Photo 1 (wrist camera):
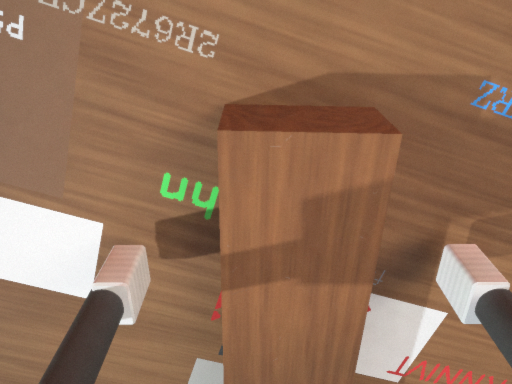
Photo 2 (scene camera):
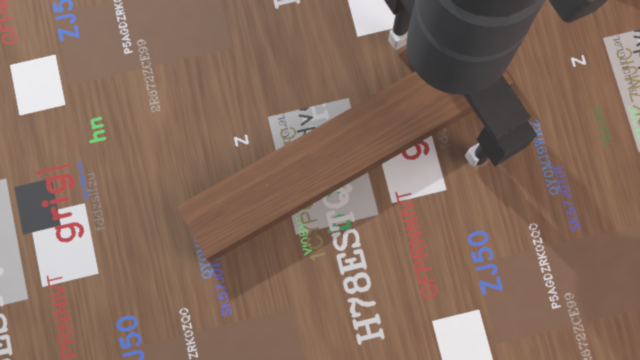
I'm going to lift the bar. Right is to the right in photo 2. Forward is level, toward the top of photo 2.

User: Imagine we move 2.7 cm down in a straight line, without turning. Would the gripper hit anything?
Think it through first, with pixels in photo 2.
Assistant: Path of the gripper's tip: (438, 97) to (433, 108)
Height above the table: 0.8 cm to -1.9 cm
After 0.9 cm, a finger hits the table at (471, 168).
Answer: Yes
